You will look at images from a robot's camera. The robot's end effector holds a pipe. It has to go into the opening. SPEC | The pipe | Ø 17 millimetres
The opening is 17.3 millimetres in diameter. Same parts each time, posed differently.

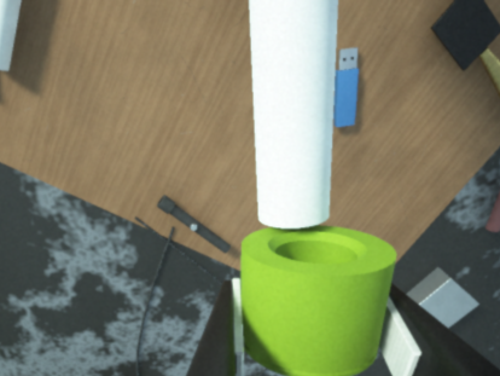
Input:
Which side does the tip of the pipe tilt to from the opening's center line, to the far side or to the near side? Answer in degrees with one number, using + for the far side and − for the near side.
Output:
+3

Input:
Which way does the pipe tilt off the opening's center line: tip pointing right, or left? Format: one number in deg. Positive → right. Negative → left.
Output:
+4

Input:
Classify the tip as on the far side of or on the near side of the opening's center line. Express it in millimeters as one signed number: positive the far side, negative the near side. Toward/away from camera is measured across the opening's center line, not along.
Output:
+14.8
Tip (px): (293, 216)
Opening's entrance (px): (316, 245)
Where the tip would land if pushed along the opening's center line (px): (292, 224)

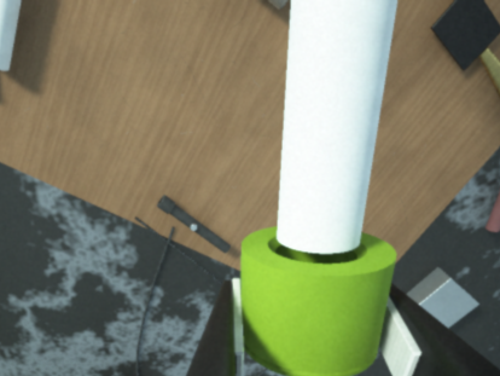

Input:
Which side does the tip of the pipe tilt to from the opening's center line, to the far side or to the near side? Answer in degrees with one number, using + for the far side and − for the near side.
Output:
0

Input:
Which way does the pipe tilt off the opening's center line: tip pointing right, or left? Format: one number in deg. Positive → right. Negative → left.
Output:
0
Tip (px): (317, 239)
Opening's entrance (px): (316, 245)
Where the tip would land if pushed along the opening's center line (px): (316, 245)

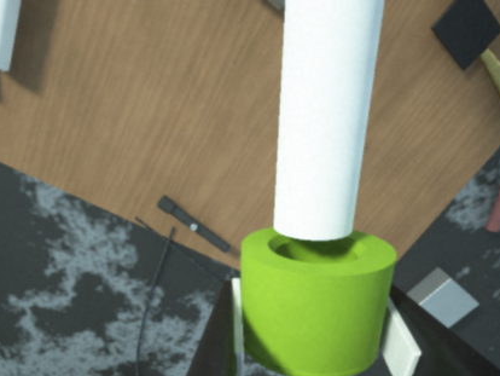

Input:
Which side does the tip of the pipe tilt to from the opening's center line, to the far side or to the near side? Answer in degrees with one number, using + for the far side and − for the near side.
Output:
0

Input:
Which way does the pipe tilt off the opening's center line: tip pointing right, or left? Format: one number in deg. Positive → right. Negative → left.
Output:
0

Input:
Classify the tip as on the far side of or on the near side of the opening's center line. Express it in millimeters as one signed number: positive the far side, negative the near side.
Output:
+5.6
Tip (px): (312, 227)
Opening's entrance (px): (316, 245)
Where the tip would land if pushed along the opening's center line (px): (311, 237)

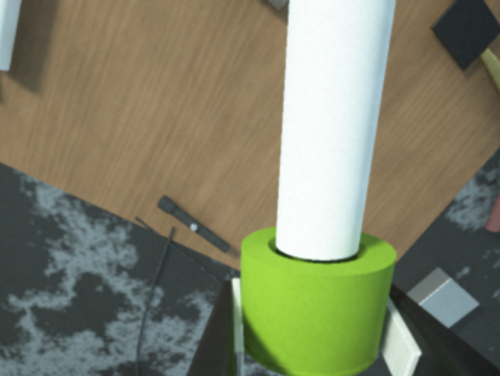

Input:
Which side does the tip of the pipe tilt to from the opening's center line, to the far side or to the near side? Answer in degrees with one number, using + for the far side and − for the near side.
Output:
0

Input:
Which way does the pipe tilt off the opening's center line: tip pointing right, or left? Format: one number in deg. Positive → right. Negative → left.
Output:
0

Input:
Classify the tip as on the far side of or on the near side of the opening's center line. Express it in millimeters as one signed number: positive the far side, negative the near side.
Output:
0.0
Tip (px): (316, 245)
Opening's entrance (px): (316, 245)
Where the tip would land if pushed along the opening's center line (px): (316, 245)

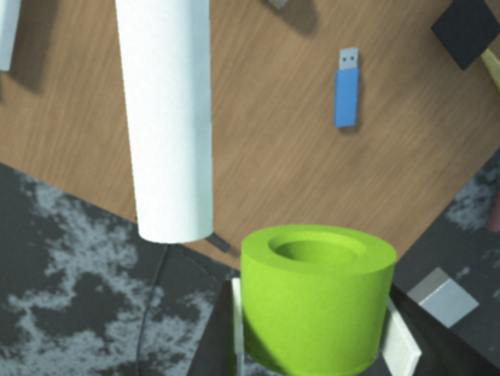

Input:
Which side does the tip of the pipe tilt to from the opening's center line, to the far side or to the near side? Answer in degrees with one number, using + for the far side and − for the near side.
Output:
0

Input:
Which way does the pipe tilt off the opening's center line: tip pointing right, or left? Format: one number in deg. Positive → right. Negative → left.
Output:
0

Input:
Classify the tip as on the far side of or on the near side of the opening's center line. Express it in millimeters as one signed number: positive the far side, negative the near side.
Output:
+8.1
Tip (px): (176, 230)
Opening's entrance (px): (316, 245)
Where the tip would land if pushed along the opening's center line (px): (176, 232)
